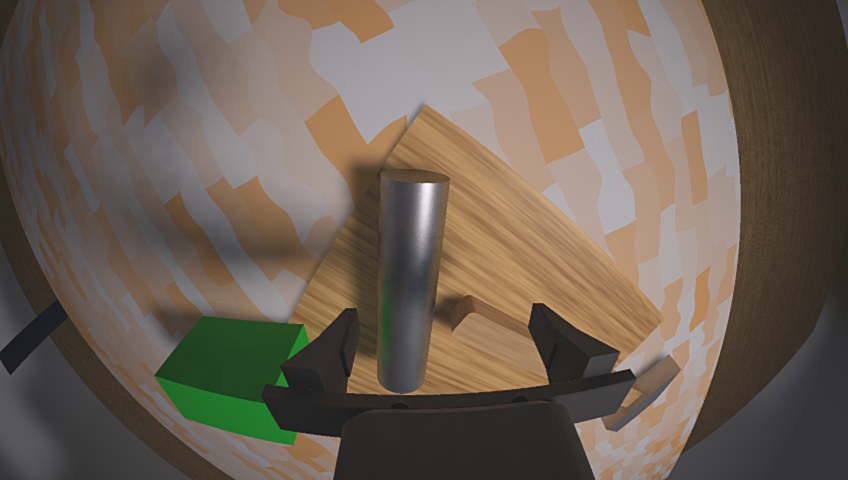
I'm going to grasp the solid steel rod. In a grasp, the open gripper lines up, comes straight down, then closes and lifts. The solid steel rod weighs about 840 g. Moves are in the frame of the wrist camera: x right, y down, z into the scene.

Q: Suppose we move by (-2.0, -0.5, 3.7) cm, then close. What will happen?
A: It's held firmly, and lifts cleanly.
